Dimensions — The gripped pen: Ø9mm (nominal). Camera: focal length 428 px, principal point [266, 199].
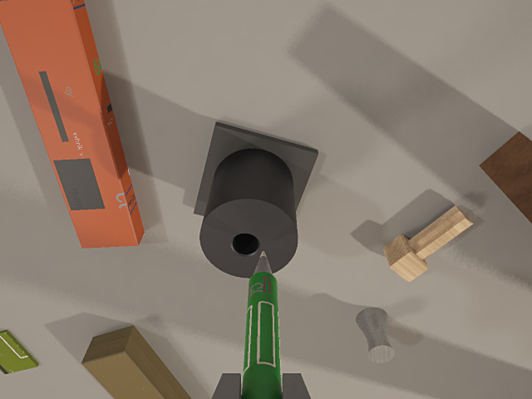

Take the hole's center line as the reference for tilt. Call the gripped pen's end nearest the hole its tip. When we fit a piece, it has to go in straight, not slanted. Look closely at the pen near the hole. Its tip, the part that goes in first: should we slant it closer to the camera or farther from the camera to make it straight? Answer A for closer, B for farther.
A
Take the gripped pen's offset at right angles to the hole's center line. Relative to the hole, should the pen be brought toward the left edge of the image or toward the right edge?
It should be brought toward the left edge.
